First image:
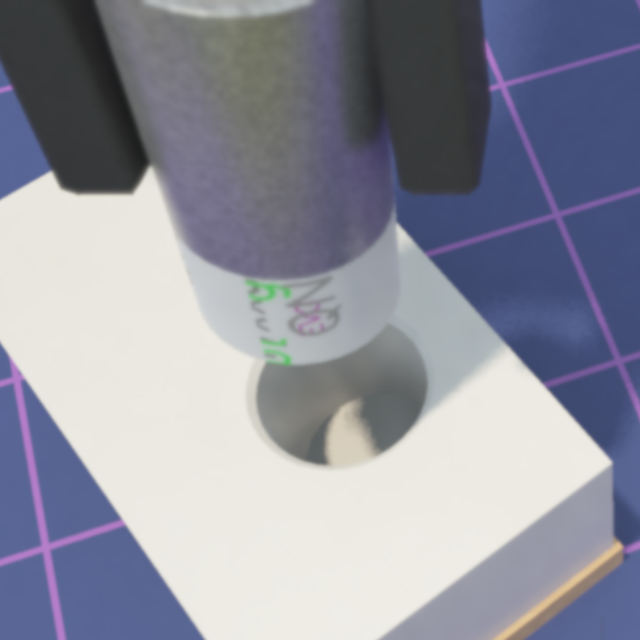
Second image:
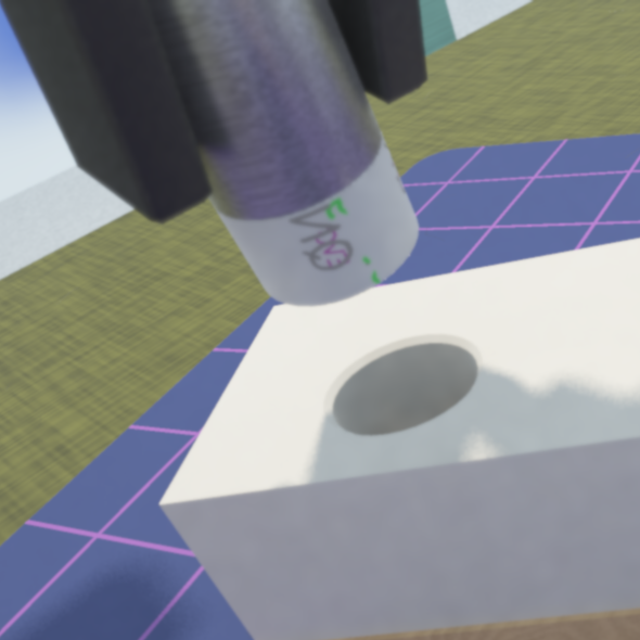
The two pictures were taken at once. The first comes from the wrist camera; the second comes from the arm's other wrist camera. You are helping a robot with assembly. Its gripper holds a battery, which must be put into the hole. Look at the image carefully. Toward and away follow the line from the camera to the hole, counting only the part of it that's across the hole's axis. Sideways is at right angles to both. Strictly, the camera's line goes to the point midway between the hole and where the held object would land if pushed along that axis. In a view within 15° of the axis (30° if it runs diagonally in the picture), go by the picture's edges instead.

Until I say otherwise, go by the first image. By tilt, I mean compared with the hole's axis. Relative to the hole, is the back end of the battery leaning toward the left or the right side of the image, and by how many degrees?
Toward the right side, 10 degrees
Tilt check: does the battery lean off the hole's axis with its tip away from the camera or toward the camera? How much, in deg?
Toward, 3°
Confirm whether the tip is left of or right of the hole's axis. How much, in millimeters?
Right, 1 mm
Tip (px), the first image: (300, 286)
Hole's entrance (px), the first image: (340, 384)
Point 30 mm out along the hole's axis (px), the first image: (281, 273)
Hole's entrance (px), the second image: (402, 381)
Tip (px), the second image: (340, 251)
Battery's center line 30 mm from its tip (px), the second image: (249, 72)
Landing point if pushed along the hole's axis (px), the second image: (397, 386)
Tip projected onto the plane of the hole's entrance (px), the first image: (349, 383)
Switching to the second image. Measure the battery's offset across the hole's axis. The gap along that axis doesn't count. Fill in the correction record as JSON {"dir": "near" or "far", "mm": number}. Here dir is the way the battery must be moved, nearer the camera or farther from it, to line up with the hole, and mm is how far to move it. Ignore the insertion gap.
{"dir": "far", "mm": 1}
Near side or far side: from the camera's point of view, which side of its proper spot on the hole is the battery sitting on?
Near side
